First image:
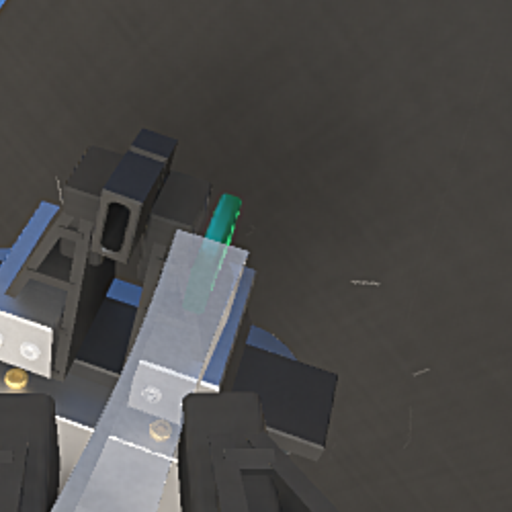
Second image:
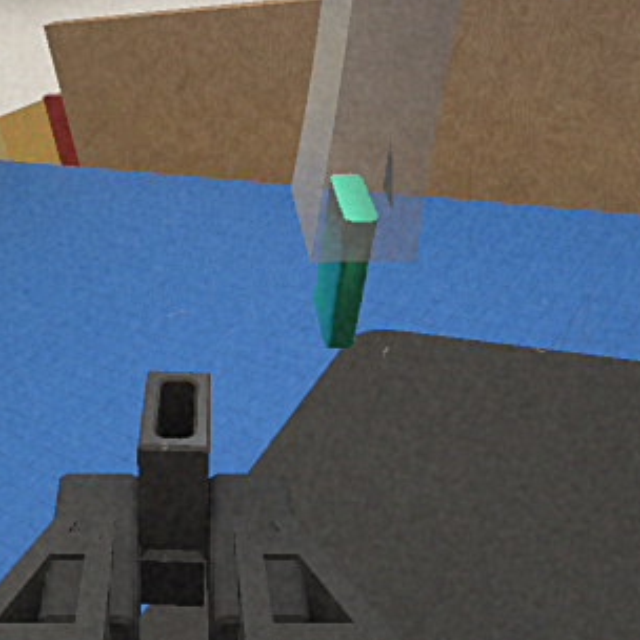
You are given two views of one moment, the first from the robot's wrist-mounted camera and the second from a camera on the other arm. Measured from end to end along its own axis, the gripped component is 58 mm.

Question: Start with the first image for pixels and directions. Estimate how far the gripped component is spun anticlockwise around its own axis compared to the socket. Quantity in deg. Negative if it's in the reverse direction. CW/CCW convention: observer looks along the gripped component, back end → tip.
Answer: 3
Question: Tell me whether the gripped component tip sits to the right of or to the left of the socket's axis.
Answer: Right
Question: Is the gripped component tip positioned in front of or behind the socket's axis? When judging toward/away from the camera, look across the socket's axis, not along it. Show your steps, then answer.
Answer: The first image: tip at [226, 217], socket at [114, 228]
The second image: tip at [332, 322], socket at [176, 405]
Let g be the gap along the axis, d the offset away from the first image's camera, and s the offset to the right in the first image
s ≈ 15.2 mm
In the first image it looks -10.1 mm out along the axis: 0.62 g + 0.78 d - 0.08 s = -10.1
In the second image it looks 9.5 mm out along the axis: 0.8 g - 0.59 d - 0.11 s = 9.5
Solving: g = 3.5 mm, d = -14.2 mm
=> In front
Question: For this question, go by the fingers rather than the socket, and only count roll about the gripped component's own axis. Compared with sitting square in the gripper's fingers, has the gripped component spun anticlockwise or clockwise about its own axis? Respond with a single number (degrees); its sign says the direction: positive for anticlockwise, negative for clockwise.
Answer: -6
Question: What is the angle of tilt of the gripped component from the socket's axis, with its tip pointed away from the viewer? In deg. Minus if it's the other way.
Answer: -8
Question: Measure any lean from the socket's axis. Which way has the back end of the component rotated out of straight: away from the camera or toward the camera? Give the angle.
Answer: Away from the camera, 8°
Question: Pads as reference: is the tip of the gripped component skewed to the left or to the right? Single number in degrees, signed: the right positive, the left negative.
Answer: 20
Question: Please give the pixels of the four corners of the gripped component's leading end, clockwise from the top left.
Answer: [222, 192], [242, 198], [230, 241], [211, 235]
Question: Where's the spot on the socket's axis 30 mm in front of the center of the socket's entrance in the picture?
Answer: [46, 345]
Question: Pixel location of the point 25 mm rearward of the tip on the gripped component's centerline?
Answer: [179, 337]
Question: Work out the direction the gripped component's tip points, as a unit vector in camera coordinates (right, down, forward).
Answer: [0.33, -0.69, 0.64]
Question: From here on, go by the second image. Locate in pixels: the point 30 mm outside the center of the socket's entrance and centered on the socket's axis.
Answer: [179, 113]
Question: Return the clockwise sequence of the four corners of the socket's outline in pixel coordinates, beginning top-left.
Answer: [161, 377], [195, 378], [193, 437], [155, 435]
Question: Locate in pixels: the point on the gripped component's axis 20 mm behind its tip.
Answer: [359, 160]
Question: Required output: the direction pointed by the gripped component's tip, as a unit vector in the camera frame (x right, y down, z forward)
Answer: [0.00, 0.76, 0.65]
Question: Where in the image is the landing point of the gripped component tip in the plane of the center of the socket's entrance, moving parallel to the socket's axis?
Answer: [328, 348]
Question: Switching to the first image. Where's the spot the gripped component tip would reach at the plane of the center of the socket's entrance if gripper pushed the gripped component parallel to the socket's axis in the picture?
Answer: [230, 206]
